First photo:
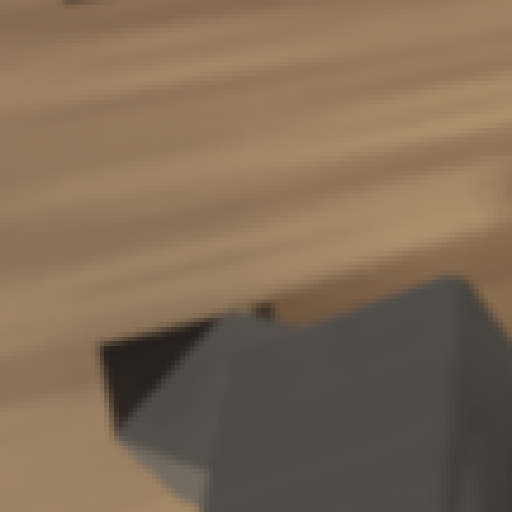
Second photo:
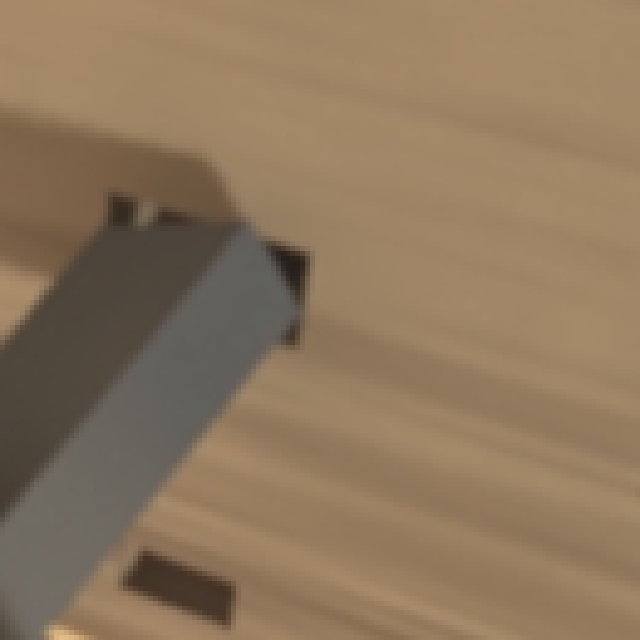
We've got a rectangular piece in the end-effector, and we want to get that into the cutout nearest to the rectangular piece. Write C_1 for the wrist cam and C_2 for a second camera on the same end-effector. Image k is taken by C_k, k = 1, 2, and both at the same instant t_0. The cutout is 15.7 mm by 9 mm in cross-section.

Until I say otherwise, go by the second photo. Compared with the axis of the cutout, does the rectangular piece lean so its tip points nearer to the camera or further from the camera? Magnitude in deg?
Nearer, 12°

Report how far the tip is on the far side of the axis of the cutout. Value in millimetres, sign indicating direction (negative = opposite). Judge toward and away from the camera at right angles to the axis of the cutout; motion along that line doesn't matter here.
-2.3

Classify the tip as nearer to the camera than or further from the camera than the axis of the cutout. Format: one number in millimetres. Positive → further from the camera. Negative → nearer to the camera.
-2.3

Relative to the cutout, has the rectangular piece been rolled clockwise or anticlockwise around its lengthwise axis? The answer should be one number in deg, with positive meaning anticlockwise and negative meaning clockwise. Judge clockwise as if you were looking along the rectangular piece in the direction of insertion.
31

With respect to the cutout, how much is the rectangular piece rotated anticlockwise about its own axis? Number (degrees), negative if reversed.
31

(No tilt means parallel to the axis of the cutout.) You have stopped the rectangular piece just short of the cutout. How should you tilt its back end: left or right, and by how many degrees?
Right, 4°

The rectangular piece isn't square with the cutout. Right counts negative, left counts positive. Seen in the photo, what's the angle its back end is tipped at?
4°
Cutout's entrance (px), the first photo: (194, 370)
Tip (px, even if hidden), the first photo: (200, 403)
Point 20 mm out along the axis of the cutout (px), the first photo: (286, 455)
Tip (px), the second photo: (201, 264)
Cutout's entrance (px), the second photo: (203, 270)
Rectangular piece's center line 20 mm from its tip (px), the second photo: (38, 462)
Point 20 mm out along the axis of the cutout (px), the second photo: (78, 448)
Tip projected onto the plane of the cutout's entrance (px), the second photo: (212, 248)
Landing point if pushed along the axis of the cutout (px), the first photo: (192, 395)

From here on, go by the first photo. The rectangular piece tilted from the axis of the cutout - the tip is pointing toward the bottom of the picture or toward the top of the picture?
Down

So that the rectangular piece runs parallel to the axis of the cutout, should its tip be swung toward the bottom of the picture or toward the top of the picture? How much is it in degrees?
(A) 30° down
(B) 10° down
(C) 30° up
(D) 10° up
D
